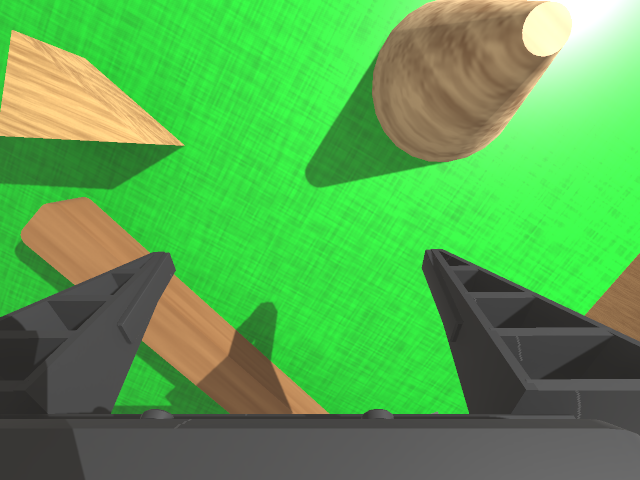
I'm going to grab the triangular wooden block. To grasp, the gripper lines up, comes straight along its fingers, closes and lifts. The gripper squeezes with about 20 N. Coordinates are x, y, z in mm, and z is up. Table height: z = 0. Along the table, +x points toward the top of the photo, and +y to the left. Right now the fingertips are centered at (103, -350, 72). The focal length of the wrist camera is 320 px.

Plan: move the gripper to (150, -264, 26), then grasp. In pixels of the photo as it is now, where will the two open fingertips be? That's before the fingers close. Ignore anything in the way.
(10, 122) and (197, 119)

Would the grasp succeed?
Yes

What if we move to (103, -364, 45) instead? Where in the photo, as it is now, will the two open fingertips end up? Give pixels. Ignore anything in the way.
(237, 239) and (437, 237)

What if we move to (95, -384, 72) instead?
(280, 285) and (527, 283)

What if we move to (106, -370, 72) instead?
(233, 254) and (486, 251)
